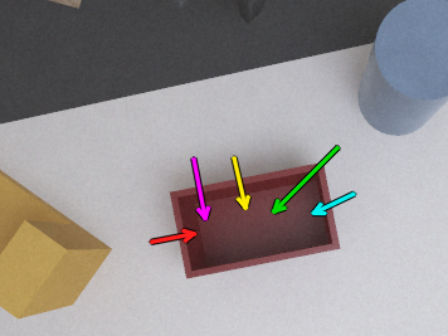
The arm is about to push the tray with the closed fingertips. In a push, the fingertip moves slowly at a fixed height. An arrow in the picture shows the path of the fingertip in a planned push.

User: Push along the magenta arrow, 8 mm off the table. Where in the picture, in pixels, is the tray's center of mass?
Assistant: [259, 222]

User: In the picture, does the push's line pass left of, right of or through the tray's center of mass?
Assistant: Left of it

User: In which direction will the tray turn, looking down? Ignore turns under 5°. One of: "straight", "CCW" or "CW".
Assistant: CCW
